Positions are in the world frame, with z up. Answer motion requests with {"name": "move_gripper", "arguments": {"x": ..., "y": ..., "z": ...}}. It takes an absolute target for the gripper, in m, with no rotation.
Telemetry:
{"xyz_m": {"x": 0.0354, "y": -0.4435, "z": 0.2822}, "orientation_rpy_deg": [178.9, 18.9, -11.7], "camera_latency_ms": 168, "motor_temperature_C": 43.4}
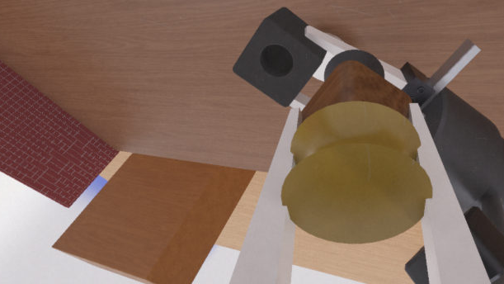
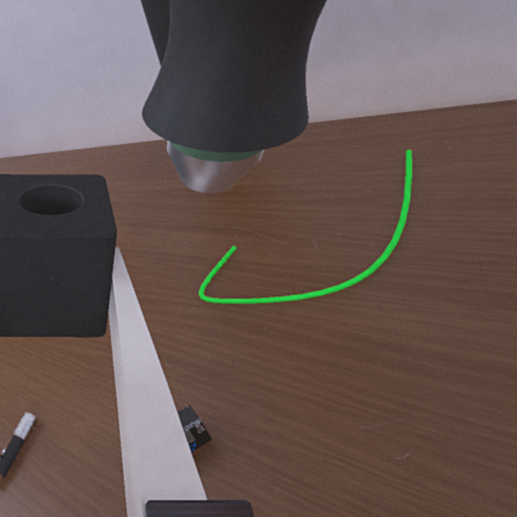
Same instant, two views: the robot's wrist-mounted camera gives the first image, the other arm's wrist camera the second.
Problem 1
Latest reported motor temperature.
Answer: 43.4 C

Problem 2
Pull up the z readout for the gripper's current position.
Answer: 0.2822
